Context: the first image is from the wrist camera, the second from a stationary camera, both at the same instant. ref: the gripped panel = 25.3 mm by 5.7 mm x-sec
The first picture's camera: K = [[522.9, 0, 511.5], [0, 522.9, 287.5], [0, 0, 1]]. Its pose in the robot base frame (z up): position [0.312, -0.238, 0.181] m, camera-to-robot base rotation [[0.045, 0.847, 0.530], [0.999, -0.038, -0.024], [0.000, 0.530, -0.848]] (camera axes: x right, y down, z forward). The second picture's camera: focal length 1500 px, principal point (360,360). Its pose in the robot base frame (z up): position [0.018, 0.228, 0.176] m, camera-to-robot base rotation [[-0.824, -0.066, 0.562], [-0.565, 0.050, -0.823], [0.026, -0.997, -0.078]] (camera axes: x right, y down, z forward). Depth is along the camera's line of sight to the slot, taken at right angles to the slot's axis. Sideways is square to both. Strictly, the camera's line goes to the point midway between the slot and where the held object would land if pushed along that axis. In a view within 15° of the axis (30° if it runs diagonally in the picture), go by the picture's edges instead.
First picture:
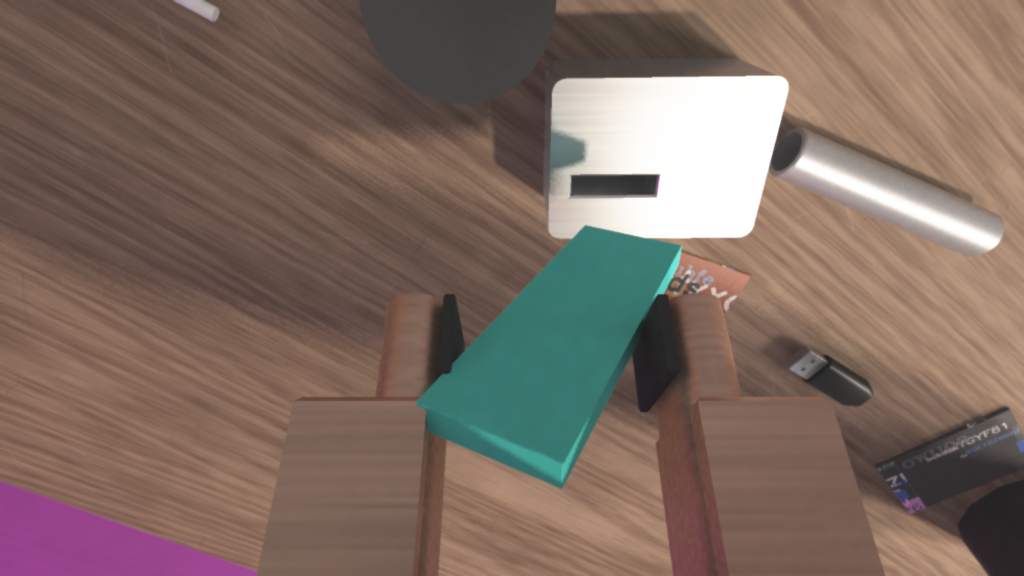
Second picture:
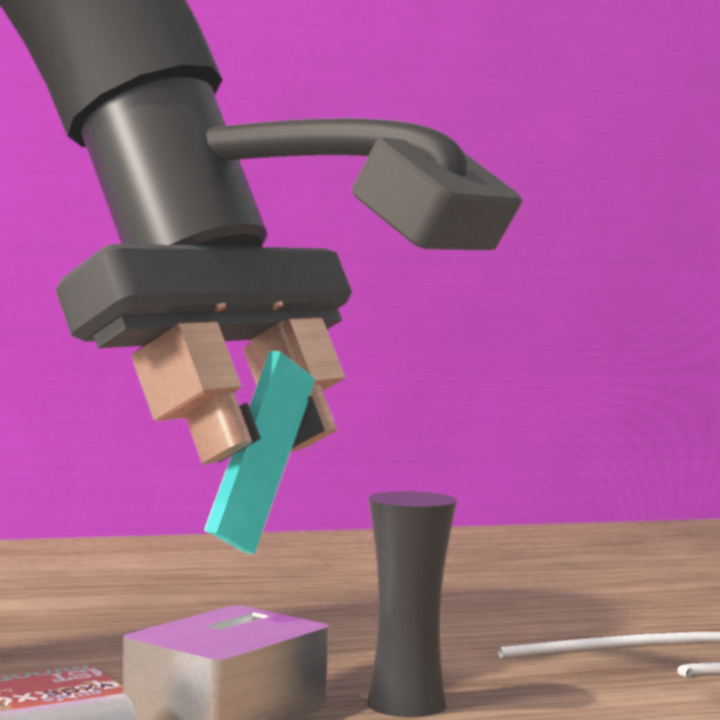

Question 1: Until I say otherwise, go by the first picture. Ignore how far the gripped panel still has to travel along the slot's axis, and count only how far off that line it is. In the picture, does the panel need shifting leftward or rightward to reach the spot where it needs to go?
It needs shifting rightward.
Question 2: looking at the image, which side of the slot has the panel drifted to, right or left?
left
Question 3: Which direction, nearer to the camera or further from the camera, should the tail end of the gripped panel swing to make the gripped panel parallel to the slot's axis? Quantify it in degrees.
Further, 14°
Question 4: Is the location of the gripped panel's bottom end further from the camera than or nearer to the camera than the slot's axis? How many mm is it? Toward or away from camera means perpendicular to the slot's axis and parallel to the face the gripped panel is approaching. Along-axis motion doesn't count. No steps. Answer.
Further, 3.9 mm
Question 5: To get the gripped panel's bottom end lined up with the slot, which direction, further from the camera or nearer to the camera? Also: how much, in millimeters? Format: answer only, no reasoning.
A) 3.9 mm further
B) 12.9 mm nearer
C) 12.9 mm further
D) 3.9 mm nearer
D
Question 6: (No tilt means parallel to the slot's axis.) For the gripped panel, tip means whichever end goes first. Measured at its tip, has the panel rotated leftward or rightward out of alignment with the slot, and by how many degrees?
Rightward, 24°
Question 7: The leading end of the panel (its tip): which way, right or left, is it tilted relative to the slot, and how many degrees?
Right, 24°
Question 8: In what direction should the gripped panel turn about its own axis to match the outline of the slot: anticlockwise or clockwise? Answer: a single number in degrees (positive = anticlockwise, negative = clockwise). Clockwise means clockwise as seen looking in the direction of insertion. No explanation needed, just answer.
1
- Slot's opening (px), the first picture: (613,186)
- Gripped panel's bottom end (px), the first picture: (630,244)
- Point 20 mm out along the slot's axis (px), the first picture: (626,213)
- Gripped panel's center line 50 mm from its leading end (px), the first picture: (552,352)
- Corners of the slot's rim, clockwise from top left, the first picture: (571,176), (658,175), (655,195), (570,196)
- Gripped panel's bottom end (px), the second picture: (230,542)
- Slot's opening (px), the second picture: (237,621)
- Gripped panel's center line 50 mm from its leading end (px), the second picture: (272,422)
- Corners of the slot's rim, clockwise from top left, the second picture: (207,626), (252,613), (265,616), (220,629)
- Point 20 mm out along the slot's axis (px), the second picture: (238,569)
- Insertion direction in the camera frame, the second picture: [-0.03, 1.00, 0.08]
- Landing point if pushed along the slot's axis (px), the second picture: (228,619)
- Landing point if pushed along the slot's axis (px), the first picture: (612,200)
